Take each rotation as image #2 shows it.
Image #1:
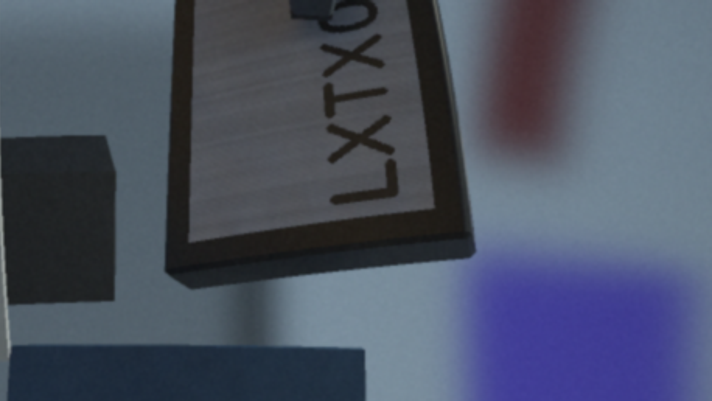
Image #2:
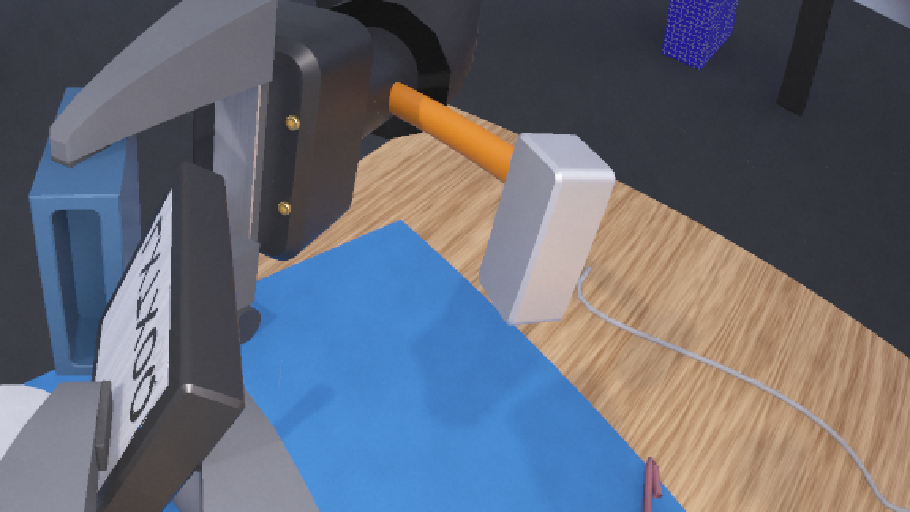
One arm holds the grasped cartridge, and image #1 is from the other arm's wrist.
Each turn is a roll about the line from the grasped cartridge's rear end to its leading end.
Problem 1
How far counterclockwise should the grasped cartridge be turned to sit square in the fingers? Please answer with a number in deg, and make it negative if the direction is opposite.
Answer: 24.6
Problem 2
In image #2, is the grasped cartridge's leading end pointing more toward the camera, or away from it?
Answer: Away
